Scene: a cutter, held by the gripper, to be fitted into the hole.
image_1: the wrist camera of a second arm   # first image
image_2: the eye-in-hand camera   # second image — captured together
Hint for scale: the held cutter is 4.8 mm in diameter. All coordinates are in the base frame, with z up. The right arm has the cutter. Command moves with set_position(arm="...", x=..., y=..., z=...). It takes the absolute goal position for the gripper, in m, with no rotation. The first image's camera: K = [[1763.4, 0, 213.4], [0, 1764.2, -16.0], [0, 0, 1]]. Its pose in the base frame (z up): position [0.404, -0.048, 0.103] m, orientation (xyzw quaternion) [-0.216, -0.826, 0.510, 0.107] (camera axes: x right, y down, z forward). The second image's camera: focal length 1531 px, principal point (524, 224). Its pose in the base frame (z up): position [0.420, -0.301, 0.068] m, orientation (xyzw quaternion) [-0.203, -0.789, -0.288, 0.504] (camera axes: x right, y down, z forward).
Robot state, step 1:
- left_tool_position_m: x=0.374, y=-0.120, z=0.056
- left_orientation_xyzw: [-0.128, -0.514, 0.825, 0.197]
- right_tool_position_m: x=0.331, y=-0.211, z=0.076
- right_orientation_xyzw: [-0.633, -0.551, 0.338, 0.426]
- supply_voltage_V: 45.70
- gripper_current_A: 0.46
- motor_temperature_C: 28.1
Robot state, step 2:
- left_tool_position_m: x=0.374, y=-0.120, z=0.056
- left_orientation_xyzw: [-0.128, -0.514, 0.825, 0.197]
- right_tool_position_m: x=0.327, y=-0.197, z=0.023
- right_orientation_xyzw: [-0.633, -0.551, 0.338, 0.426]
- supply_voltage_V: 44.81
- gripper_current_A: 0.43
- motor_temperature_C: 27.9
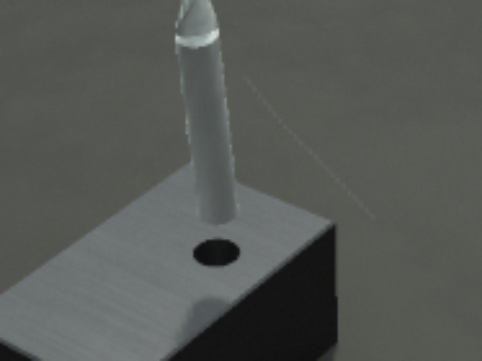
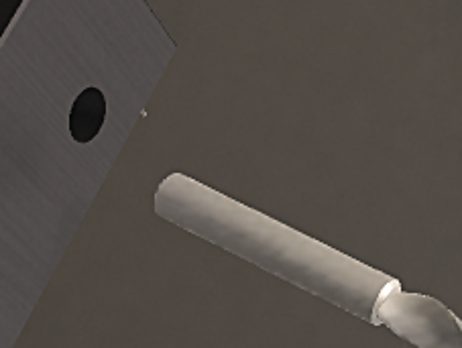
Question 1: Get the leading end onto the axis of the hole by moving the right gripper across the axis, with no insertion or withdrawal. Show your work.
Now at x=0.327, y=-0.197, z=0.023
Move by x=-0.002, y=-0.006, z=0.000
x: 0.327 - 0.002 = 0.325
y: -0.197 - 0.006 = -0.203
z: 0.023 + 0.000 = 0.023
Answer: set_position(arm="right", x=0.325, y=-0.203, z=0.023)
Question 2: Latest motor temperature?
27.9 C
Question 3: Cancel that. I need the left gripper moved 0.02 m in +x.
set_position(arm="left", x=0.394, y=-0.120, z=0.056)
